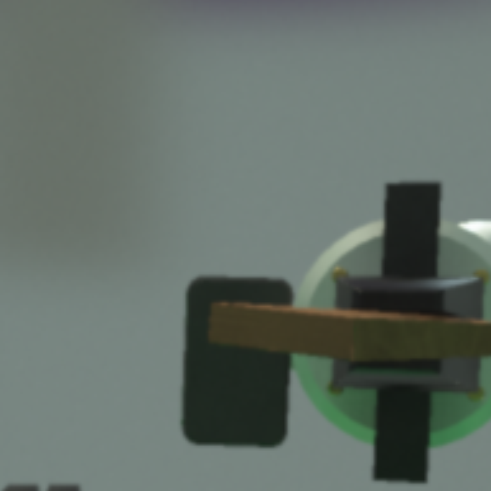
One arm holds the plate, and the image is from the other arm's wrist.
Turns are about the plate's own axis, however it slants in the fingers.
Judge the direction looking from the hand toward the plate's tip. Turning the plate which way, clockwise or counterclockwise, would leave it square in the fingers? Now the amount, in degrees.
Clockwise, 4.6°
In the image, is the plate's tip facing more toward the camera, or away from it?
Toward
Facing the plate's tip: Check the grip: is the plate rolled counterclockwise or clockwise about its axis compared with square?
Clockwise
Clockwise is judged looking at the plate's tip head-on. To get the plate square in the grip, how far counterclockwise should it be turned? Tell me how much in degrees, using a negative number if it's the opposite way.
4.6
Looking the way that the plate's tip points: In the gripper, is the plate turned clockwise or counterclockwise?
Counterclockwise
